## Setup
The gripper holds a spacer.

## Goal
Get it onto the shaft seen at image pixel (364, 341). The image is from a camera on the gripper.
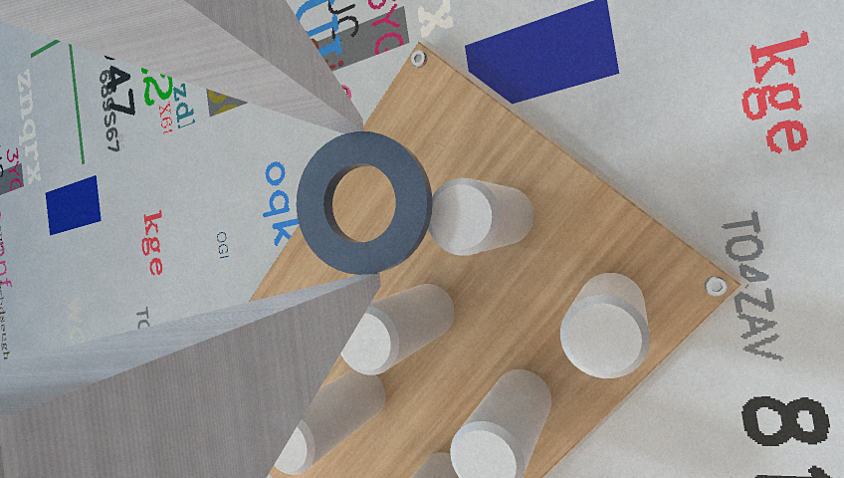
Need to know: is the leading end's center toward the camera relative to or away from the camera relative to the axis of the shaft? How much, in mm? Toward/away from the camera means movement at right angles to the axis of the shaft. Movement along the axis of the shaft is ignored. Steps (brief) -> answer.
Leading end at (366, 204), shaft at (364, 341)
Gap along the axis ≈ 2.0 mm
Pushed straight on, it lands at (369, 204)
Its miss has a component of 35.8 px toward the camera
Scale that way ≈ 2.79 px/mm
Offset = 35.8 / 2.79 = 12.8 mm
Answer: 12.8 mm toward
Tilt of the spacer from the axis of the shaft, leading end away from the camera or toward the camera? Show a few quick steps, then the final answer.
If it were straight, the spacer would be seen about 29° from end-on
It's seen about 24° from end-on
Its tail end leans 29 - 24 = 5° toward the camera, so its leading end points away from the camera
Answer: away
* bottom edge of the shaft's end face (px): (370, 370)
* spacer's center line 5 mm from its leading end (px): (359, 203)
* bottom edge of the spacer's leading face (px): (381, 271)
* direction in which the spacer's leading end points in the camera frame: [0.31, -0.03, 0.95]
